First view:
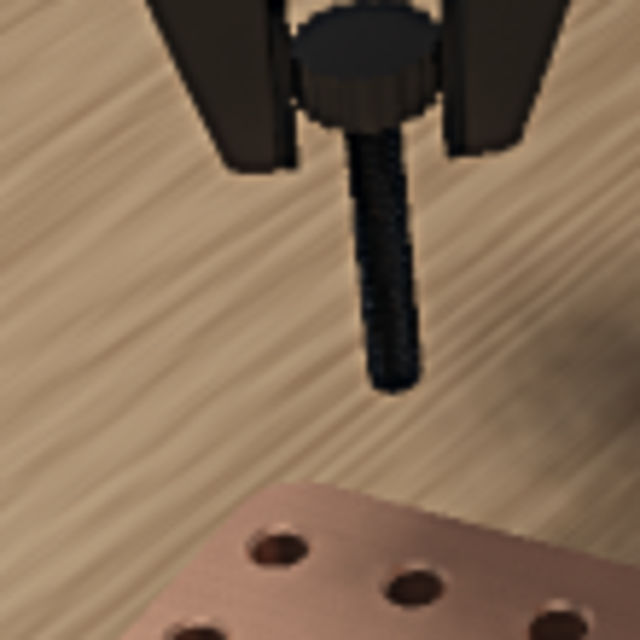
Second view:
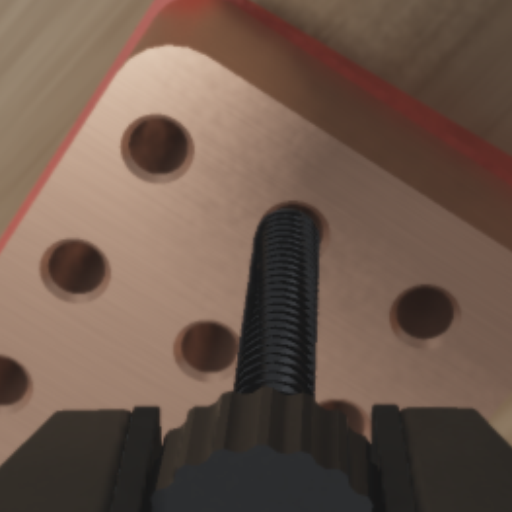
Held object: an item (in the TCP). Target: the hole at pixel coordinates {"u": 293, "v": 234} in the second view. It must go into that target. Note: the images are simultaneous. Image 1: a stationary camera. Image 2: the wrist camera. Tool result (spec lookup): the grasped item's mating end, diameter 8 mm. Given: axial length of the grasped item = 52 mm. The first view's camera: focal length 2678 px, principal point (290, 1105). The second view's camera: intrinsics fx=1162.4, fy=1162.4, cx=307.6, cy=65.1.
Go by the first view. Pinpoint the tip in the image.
(395, 378)
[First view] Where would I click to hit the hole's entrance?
(414, 583)
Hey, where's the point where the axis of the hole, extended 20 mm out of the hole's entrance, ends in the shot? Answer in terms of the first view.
(402, 470)
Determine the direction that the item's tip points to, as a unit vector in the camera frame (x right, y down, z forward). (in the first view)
[0.11, 0.61, 0.78]
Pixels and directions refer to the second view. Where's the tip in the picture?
(287, 236)
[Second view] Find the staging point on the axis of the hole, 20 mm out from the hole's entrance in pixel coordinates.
(286, 300)
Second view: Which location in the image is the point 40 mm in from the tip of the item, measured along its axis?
(269, 449)
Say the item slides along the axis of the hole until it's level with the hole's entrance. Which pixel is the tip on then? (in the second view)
(297, 156)
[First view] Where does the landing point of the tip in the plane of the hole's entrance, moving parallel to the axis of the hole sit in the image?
(412, 531)
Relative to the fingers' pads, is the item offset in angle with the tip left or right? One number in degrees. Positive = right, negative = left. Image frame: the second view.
2
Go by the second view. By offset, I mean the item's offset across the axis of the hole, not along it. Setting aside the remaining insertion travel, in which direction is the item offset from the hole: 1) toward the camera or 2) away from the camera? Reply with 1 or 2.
1
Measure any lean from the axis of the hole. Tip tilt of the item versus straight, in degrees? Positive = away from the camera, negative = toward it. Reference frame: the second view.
-3°
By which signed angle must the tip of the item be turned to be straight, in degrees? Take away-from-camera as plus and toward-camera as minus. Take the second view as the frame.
+3°
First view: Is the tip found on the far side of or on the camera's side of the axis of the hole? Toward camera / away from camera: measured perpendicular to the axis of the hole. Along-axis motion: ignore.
far side
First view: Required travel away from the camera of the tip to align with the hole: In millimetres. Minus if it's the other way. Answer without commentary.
-12.2
